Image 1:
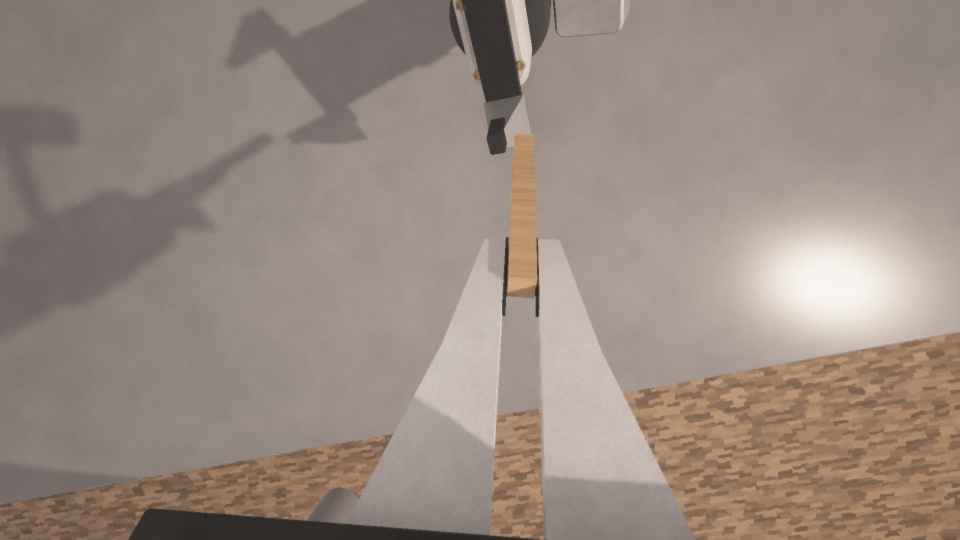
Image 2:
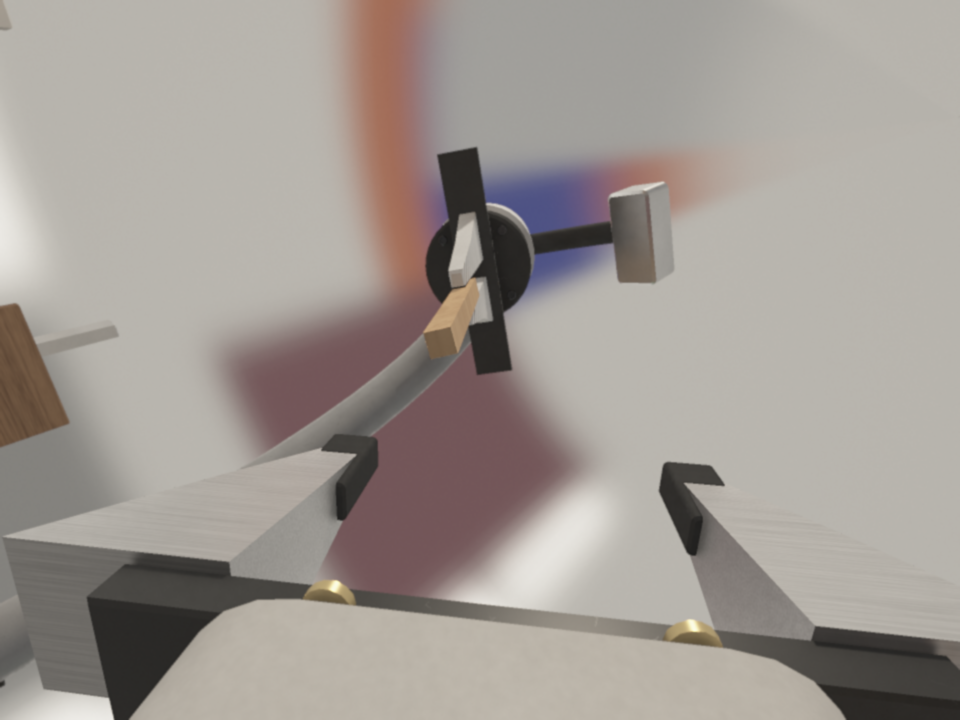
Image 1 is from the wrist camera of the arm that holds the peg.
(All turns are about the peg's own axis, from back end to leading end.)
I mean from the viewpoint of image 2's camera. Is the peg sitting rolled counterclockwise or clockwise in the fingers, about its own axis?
Counterclockwise
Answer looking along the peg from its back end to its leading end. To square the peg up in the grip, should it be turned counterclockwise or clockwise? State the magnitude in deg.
4° counterclockwise
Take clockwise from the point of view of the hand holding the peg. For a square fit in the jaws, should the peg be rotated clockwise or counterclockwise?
Counterclockwise
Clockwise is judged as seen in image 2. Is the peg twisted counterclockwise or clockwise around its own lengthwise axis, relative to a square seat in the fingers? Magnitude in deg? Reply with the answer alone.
4° counterclockwise
